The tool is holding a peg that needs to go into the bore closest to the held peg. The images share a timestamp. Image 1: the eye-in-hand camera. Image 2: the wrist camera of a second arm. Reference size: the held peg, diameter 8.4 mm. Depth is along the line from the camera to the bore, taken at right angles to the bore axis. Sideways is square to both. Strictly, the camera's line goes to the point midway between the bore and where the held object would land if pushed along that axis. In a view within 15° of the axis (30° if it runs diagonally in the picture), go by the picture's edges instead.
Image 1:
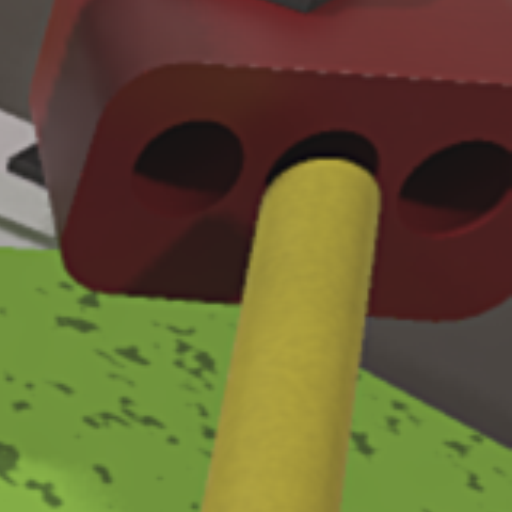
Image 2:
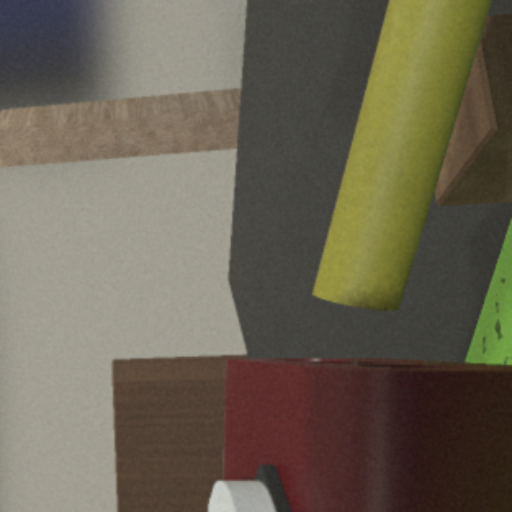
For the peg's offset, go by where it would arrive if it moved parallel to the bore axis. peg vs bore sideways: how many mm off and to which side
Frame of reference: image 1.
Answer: 1 mm, left
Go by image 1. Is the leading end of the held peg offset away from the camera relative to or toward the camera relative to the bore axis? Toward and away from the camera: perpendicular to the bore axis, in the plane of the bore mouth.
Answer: Toward
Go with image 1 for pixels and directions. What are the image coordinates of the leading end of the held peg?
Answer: [319, 206]
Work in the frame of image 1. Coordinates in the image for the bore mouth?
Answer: [320, 179]
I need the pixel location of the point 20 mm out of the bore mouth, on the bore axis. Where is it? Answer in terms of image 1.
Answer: [380, 312]
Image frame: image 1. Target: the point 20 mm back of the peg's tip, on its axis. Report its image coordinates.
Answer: [293, 365]
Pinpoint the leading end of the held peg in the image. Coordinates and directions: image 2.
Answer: [355, 301]
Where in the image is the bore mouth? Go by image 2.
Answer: [354, 362]
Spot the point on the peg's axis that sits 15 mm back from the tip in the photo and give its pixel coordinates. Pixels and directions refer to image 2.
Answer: [396, 151]
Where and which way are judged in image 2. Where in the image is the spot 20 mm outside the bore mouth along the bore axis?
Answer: [360, 173]
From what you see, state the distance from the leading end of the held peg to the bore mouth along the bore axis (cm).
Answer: 0.6
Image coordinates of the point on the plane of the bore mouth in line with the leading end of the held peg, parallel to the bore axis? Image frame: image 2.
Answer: [353, 363]
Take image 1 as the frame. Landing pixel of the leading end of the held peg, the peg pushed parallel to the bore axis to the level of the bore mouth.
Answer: [302, 166]
